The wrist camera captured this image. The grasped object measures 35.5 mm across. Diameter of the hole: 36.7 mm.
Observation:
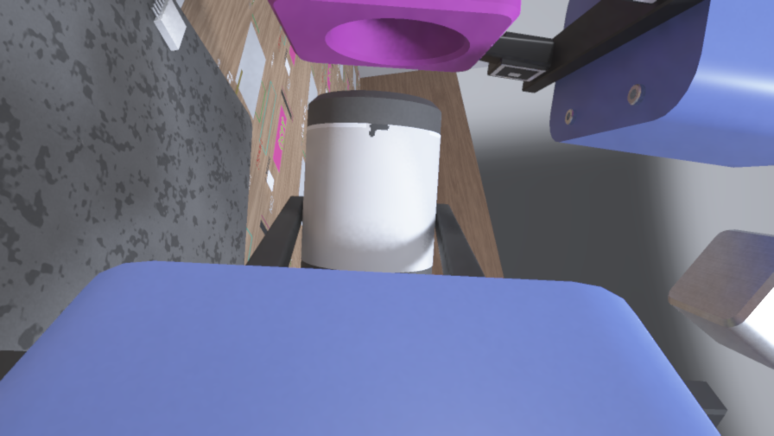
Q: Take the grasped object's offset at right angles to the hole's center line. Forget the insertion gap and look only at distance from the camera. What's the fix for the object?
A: Move it away from the camera.

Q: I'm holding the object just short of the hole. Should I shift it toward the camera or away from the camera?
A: I should shift it away from the camera.

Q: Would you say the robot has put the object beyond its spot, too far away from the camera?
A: No

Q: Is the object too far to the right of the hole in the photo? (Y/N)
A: N
